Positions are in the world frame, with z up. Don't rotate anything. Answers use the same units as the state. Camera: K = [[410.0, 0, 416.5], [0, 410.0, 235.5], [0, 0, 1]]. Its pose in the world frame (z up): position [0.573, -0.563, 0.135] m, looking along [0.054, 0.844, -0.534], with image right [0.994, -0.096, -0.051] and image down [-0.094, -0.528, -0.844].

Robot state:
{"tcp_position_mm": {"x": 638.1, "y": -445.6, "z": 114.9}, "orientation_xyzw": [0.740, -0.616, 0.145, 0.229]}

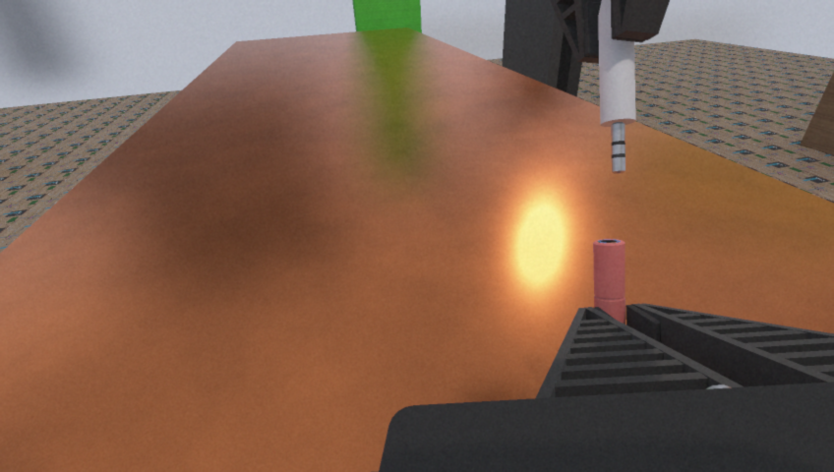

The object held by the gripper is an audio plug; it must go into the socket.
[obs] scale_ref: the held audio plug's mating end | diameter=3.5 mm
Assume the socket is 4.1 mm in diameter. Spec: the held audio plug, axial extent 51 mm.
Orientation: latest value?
[0.740, -0.616, 0.145, 0.229]

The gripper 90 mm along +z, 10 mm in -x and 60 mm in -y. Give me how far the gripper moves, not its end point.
{"x": -10.0, "y": -60.0, "z": 90.0}
